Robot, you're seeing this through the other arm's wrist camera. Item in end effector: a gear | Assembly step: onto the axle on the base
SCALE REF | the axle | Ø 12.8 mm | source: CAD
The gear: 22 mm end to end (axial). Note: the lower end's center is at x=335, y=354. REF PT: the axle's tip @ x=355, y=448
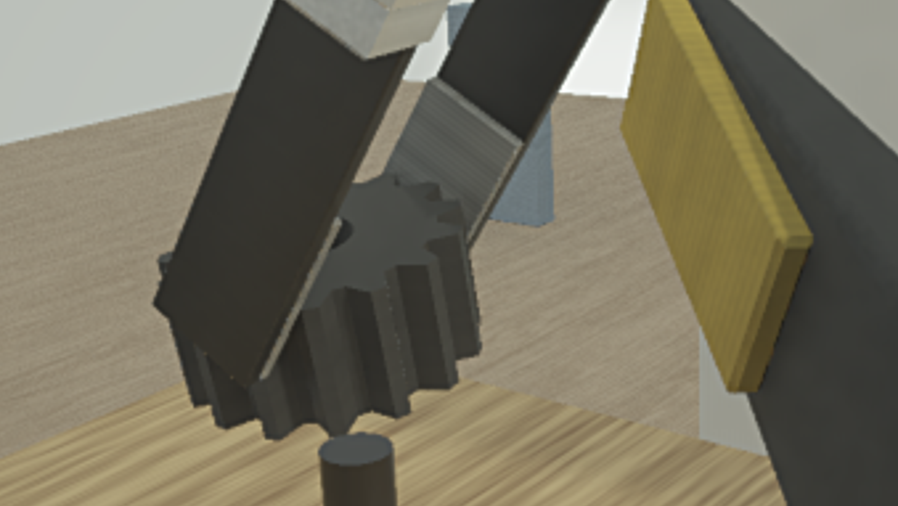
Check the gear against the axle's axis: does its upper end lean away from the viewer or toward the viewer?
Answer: Toward

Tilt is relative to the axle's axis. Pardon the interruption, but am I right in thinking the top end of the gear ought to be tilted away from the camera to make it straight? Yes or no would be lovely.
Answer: Yes

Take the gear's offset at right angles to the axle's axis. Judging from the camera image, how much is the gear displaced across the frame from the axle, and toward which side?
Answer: 2.3 mm toward the left

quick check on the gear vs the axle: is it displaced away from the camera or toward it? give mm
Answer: away from the camera, 3.9 mm

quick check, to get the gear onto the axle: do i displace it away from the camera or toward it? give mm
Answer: toward the camera, 3.9 mm
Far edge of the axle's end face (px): x=354, y=432
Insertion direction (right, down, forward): [0.06, 0.96, 0.28]
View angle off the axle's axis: 65°
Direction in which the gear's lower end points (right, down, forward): [0.17, 0.89, 0.43]
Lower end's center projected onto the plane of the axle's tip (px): x=341, y=439
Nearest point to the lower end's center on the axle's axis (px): x=349, y=361
